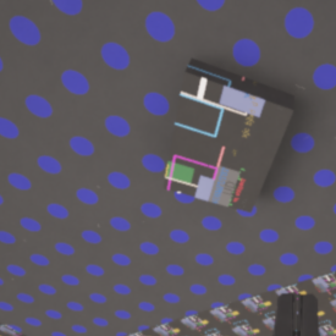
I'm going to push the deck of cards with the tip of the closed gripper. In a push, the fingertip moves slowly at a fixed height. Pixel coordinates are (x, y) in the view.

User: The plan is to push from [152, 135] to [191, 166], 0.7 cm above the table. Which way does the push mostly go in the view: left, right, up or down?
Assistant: right

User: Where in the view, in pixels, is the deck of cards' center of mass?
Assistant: [224, 144]

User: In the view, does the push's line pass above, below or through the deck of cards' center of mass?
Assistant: Below it

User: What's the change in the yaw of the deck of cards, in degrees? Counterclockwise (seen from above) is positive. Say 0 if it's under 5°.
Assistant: 22
